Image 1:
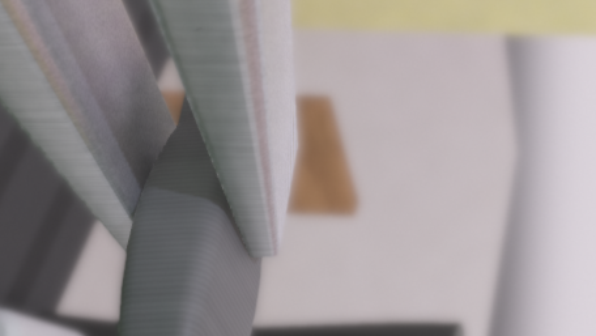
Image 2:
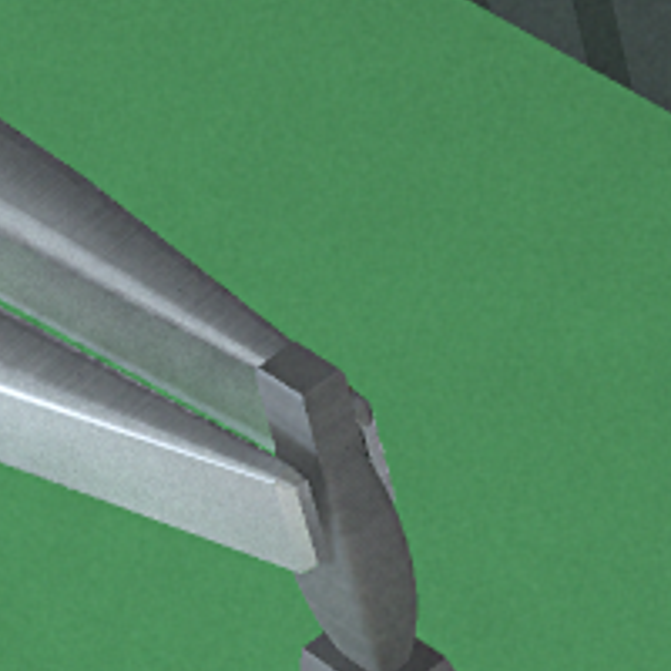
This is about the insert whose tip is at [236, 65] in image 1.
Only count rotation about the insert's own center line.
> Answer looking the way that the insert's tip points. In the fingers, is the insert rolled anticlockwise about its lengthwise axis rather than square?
Yes
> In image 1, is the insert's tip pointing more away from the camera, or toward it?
Away
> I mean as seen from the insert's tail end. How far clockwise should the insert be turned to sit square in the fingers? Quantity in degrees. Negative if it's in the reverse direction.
+4
